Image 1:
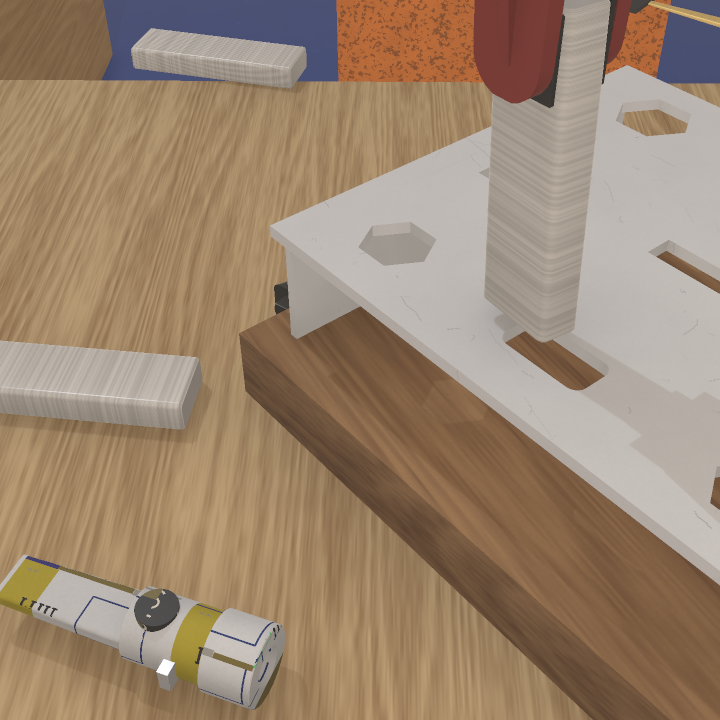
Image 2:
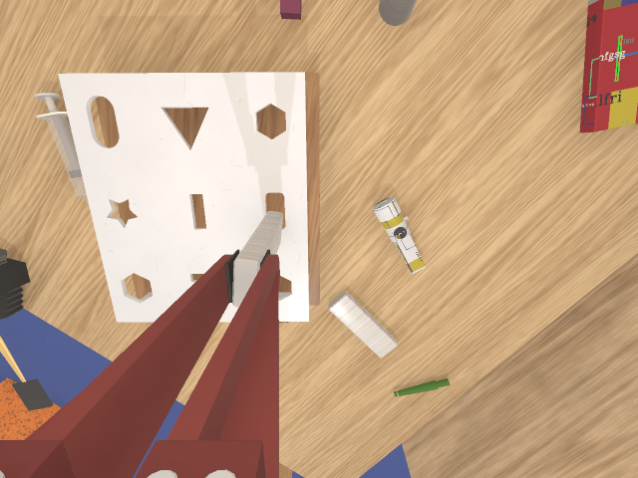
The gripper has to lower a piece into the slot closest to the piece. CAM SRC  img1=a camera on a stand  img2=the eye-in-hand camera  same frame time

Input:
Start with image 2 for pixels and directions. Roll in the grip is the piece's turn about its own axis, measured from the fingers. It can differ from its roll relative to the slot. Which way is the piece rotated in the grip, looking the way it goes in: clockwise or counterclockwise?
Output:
clockwise

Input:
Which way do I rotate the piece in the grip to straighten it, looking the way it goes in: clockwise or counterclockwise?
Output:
counterclockwise

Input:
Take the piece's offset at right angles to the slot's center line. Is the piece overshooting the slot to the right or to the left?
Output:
left

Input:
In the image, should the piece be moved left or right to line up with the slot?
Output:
Right

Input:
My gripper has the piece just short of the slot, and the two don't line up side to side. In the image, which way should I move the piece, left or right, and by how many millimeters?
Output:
Right, 0.7 mm

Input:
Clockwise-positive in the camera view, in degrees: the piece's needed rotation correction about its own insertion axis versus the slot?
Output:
-8°

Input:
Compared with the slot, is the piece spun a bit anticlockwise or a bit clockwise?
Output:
clockwise

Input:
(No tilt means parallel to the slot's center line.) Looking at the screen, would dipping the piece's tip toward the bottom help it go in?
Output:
Yes

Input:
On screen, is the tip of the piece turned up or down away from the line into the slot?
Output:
up

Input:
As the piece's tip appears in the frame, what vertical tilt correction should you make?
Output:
Tip tilted down

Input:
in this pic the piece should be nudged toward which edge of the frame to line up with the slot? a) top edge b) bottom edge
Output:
a

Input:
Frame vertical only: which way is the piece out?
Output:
Toward the bottom
